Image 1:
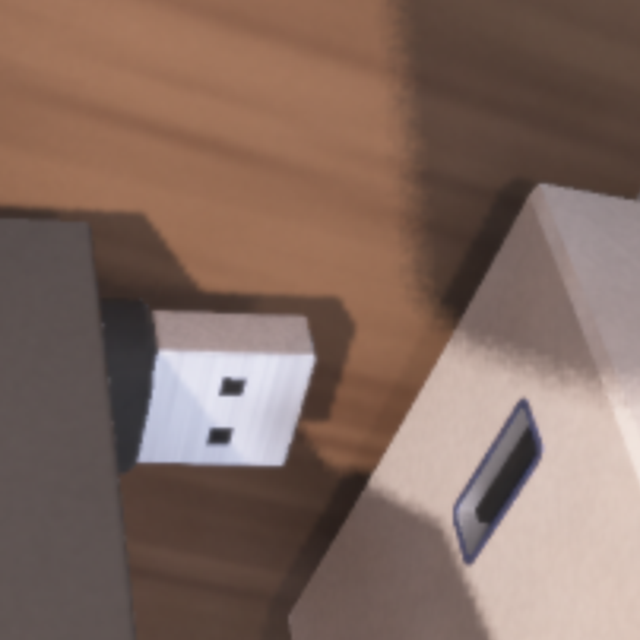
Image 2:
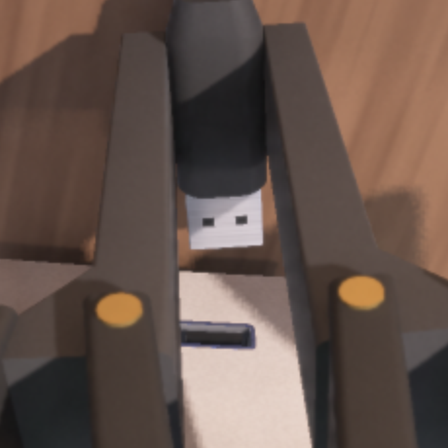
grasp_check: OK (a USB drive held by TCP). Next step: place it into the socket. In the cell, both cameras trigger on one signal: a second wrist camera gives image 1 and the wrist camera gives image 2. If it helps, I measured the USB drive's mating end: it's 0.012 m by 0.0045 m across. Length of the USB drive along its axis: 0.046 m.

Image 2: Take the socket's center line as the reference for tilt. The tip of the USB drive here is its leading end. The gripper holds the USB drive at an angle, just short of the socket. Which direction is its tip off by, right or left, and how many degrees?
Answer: Right, 9 degrees

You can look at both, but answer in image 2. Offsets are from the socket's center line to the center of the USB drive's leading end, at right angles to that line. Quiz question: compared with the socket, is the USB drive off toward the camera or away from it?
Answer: Away from it

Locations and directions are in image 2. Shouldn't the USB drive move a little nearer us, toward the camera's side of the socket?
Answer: Yes
